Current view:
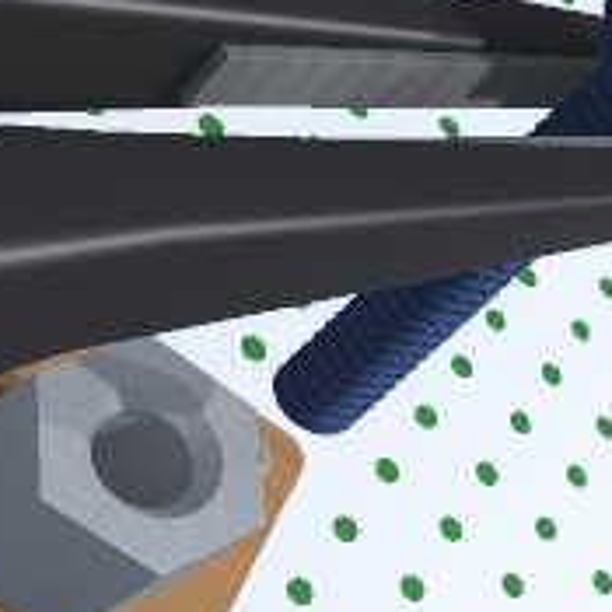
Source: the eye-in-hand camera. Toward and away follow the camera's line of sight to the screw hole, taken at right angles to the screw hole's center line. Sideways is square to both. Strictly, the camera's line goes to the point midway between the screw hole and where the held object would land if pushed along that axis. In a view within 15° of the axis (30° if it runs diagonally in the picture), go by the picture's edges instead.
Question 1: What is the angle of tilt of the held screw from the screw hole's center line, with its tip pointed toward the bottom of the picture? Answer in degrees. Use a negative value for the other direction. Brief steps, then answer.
Tip at (313, 399)
30 mm back along its center line: (528, 200)
If it were straight, that would be at (555, 242)
The difference has a component of 50.7 px toward the top of the picture
At about 12.41 px/mm, that's 50.7 / 12.41 = 4.1 mm
Its back end leans asin(4.1 / 30) = 8° that way, so its tip points toward the bottom of the picture
Final answer: 8

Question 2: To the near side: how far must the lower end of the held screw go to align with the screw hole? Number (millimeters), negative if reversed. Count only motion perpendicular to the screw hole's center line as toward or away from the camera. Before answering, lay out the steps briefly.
Tip at (313, 399), screw hole at (155, 450)
Gap along the axis ≈ 7.3 mm
Pushed straight in, it lands at (258, 434)
Its miss has a component of 91.1 px to the far side
Scale that way ≈ 9.7 px/mm
Offset = 91.1 / 9.7 = 9.4 mm
Final answer: 9.4
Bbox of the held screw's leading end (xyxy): [270, 361, 354, 437]
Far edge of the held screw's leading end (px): (340, 381)
